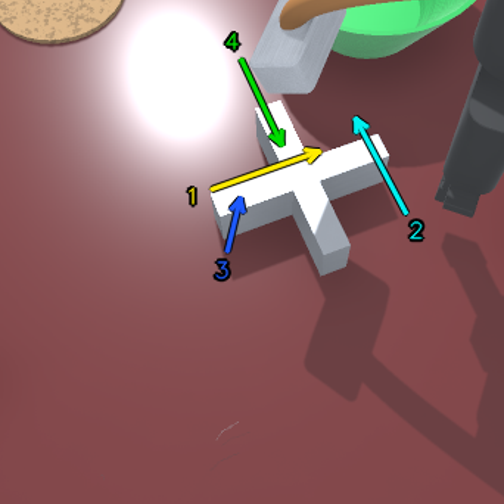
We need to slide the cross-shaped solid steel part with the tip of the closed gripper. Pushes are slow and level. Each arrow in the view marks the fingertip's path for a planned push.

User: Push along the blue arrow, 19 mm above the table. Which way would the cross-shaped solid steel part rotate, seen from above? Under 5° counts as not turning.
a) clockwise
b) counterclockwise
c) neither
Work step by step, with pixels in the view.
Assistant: The push goes from [227, 251] to [240, 198].
In the view, it goes mostly up.
The center of mass is at [300, 187].
The push's line passes left of the center of mass.
Pushing up, left of the center of mass, turns it clockwise.
Answer: a
